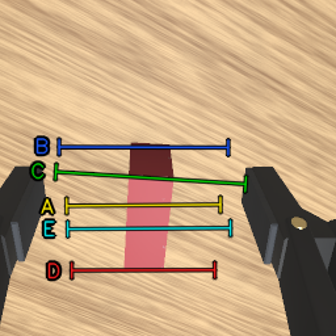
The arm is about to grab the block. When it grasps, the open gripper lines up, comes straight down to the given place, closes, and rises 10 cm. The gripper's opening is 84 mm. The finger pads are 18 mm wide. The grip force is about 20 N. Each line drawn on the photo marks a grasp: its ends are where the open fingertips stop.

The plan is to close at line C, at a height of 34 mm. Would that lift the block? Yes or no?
No
